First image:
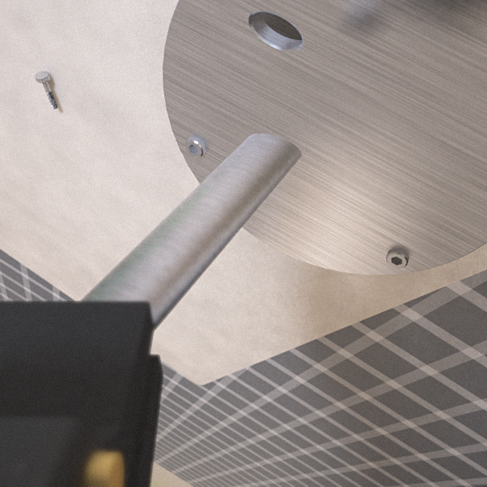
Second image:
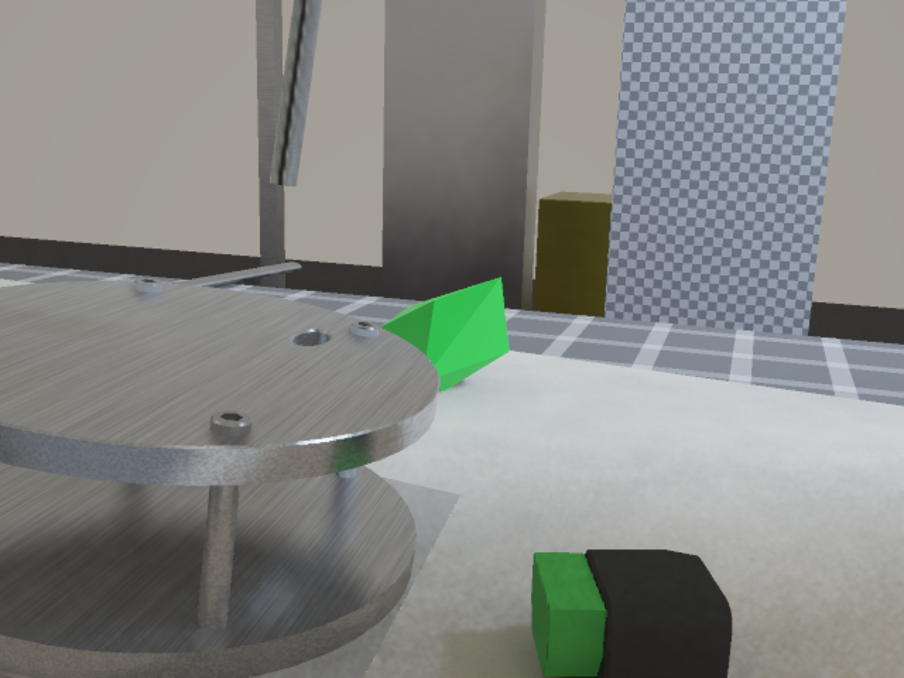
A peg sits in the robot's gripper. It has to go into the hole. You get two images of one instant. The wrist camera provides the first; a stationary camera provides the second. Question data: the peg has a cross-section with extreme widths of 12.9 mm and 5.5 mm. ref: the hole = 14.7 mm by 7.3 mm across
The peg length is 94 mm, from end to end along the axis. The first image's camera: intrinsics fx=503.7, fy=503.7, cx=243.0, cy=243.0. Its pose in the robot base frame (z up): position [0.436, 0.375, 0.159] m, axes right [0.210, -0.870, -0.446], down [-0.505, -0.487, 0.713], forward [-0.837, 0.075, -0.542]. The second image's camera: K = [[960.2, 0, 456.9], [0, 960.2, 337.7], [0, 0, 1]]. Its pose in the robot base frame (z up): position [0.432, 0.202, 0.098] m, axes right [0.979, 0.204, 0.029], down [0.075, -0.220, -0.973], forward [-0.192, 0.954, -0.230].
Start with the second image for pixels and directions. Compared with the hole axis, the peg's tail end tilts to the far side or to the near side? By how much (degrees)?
4° to the far side
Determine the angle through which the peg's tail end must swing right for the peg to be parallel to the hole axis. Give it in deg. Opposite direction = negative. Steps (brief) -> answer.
Tip at x=283, y=184
30 mm back along its center line: x=303, y=32
If it were straight, that would be at x=298, y=30
The difference has a component of 4.6 px right
At about 5.19 px/mm, that's 4.6 / 5.19 = 0.9 mm
Its tail end leans asin(0.9 / 30) = 2° that way, so its tip points left
Answer: -2
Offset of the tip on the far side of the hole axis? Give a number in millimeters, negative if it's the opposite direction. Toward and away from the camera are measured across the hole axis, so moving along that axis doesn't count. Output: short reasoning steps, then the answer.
The second image: tip at x=283, y=184, hole at x=311, y=337
The first image: tip at x=274, y=146, hole at x=275, y=31
Let g be the gap along the axis, d the offset away from the second image's camera, and s the offset to the right in the second image
s ≈ -9.5 mm
In the second image it looks 30.3 mm out along the axis: 0.96 g + 0.27 d + 0.01 s = 30.3
In the first image it looks 16.6 mm across the axis (right is positive): -0.72 d - 0.69 s = 16.6
Solving: g = 35.6 mm, d = -14.0 mm
Answer: -14.0
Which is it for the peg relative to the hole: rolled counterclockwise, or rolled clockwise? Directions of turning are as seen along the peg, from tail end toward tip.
Counterclockwise
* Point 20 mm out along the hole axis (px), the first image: x=242, y=64
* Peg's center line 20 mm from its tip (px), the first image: x=226, y=198
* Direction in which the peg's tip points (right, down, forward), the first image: [0.49, -0.60, 0.63]
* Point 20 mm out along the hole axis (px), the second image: x=321, y=251
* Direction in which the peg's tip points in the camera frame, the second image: [-0.17, 0.97, 0.17]
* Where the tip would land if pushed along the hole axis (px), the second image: x=266, y=350
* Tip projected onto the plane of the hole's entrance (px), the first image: x=326, y=75
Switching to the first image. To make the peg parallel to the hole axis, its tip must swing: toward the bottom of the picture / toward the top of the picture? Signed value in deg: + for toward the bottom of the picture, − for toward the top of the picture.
-1
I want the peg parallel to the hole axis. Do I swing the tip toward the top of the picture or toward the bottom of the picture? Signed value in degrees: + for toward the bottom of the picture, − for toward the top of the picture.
-1
